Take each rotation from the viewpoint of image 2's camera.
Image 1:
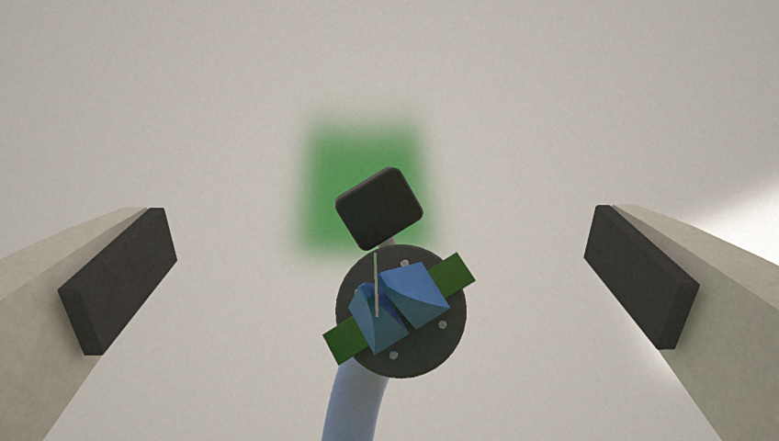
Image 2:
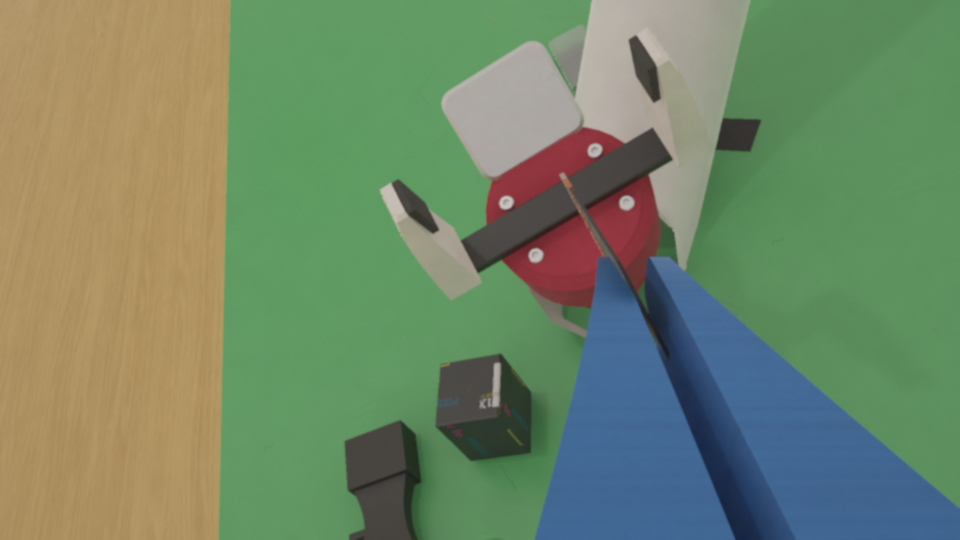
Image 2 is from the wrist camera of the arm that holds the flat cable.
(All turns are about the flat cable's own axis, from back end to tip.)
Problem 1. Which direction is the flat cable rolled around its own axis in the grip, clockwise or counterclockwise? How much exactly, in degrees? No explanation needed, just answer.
29.3 deg counterclockwise
